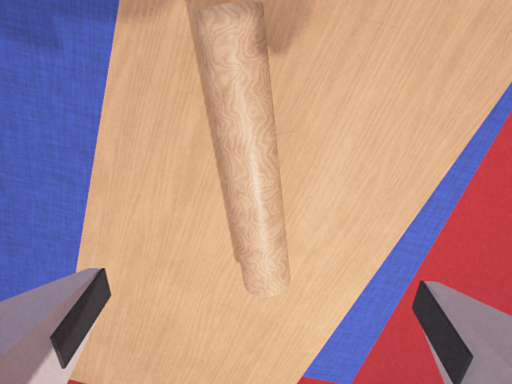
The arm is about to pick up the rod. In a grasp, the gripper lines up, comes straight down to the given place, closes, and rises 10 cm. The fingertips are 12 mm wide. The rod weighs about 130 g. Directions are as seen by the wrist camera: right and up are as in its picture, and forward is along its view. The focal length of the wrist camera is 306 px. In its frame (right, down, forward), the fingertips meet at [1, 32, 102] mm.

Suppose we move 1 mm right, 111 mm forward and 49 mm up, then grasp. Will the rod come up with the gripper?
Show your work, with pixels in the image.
Open fingertips: [186, 165] and [333, 170]
Their height above the table: 16 mm
Way in: clear.
The fingers overlap it by 23 mm from their tips.
Width at the pads: 40 mm
Once gripped, the pads press on it about 5° from head-on.
Weight: about 130 g
Center of mass: [251, 170], 1 mm horizontally from the middle of where it's gripped
The pads can hold that.
Answer: Yes

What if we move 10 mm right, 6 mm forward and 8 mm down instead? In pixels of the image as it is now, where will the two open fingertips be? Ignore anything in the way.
[146, 298] and [435, 310]
